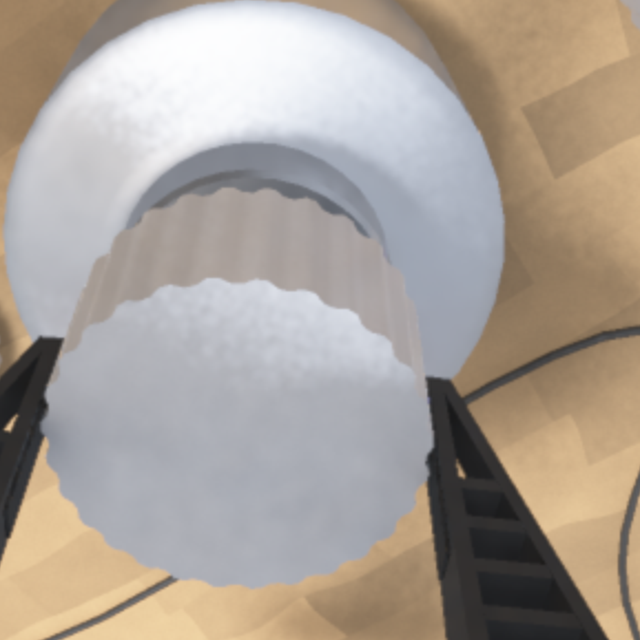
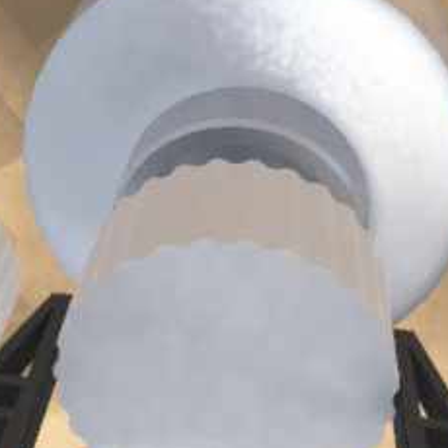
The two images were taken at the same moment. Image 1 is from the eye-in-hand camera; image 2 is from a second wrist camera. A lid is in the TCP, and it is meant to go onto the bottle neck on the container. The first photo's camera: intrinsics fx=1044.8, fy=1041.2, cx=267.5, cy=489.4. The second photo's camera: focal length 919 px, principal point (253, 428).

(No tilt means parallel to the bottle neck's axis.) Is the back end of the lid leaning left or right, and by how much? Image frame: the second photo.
Right, 2°

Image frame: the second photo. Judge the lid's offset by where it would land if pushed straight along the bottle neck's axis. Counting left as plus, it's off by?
-1.2 mm

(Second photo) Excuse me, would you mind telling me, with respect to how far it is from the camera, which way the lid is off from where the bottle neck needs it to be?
Too far from the camera

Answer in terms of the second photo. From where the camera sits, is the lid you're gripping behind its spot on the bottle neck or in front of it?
Behind

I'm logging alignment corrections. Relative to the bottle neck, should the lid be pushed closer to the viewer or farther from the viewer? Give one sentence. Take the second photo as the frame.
It should be pushed closer to the viewer.

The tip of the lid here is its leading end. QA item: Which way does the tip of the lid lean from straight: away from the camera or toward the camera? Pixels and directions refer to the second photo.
The tip leans 4° away from the camera.
